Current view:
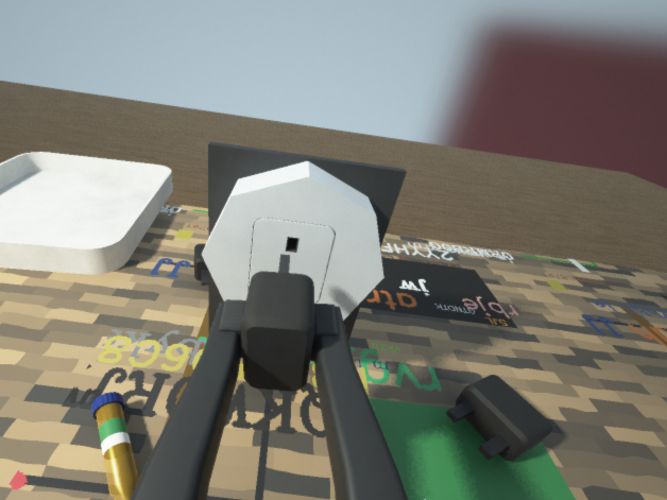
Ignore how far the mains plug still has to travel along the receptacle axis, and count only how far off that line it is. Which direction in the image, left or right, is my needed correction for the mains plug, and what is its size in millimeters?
Right, 1.8 mm
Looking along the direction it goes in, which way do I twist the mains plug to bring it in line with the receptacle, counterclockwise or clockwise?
Twist it 5° clockwise.
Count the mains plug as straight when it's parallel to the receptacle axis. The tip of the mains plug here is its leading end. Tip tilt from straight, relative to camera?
4° toward the camera.
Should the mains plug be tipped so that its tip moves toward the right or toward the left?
Its tip should move toward the left.
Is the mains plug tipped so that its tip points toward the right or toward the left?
Its tip points toward the right.
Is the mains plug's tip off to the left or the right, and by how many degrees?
The right, 2°
